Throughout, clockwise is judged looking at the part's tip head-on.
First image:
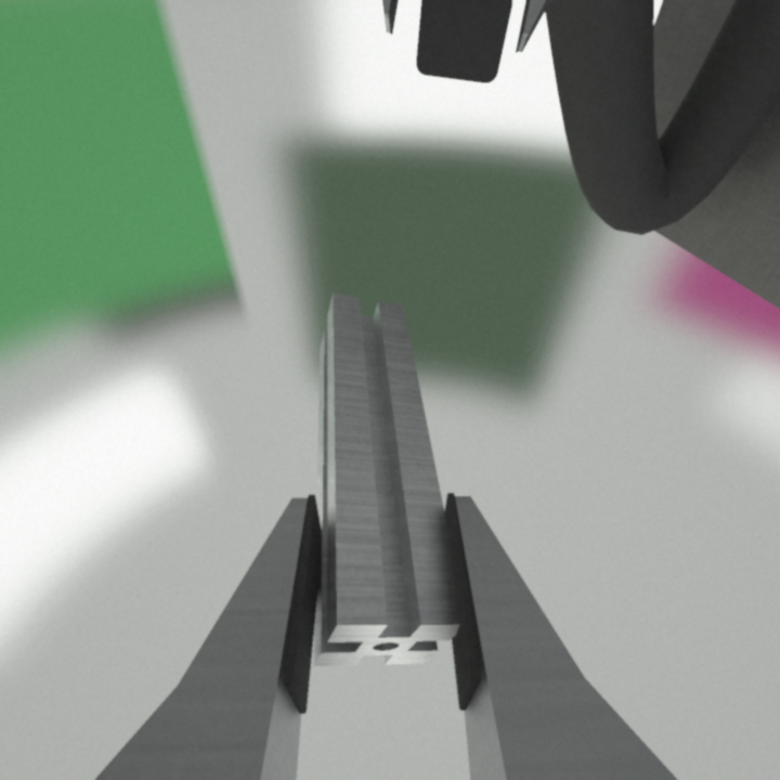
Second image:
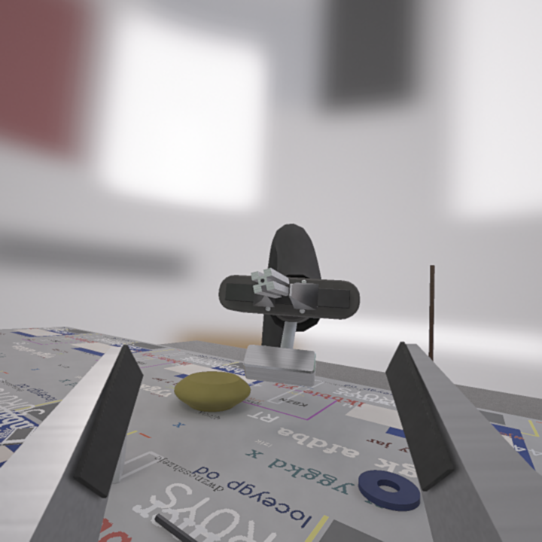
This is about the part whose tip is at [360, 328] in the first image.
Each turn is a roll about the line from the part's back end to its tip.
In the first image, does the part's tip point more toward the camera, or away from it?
Away

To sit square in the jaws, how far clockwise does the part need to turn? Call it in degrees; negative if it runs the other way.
16
